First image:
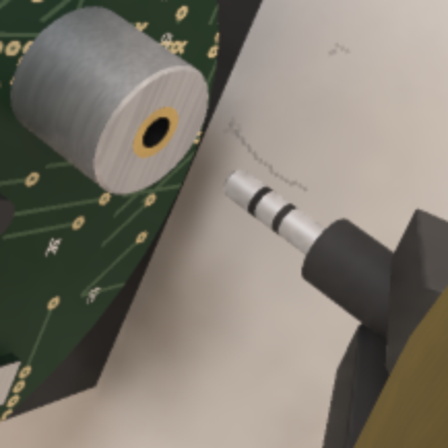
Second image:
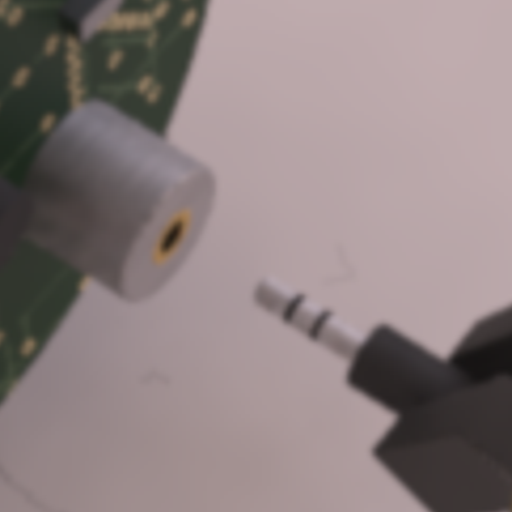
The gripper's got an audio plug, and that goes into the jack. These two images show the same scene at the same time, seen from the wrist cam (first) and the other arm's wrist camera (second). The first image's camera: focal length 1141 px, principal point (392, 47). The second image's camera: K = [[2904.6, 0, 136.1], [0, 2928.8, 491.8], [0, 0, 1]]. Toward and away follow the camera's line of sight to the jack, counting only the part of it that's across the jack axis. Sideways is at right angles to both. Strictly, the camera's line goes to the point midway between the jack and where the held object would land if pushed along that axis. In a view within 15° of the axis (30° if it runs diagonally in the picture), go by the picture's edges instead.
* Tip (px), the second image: (260, 287)
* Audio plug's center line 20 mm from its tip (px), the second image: (412, 383)
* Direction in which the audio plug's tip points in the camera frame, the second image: [-0.80, -0.52, 0.31]
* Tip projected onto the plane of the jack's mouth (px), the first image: (159, 127)
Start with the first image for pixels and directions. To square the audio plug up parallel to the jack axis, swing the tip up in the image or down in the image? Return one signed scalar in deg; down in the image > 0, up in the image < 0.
0.0
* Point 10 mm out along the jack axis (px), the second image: (245, 282)
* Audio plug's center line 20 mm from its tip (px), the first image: (369, 281)
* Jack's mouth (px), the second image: (171, 236)
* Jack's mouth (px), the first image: (155, 132)
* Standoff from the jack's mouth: 11.7 mm
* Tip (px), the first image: (231, 180)
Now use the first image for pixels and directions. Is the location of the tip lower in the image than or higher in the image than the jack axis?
Higher
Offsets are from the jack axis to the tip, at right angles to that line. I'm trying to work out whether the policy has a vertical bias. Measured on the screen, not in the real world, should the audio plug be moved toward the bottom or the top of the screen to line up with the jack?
Bottom
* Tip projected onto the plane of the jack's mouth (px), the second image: (175, 234)
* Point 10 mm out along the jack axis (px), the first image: (217, 177)
